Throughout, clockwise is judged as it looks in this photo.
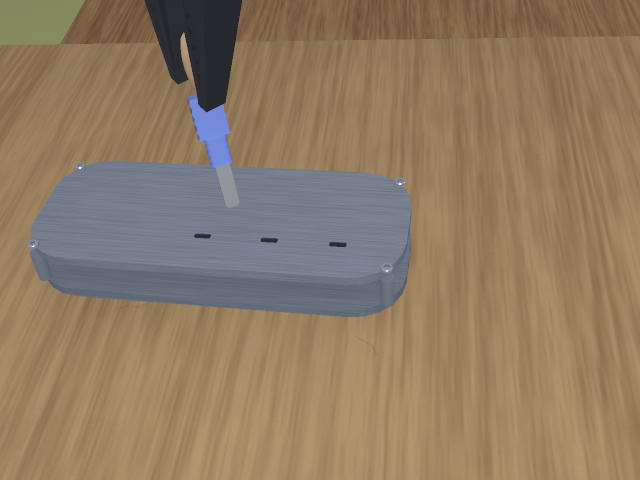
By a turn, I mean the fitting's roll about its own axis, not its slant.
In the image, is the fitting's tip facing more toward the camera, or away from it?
Away
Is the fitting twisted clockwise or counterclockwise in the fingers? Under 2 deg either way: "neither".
Clockwise
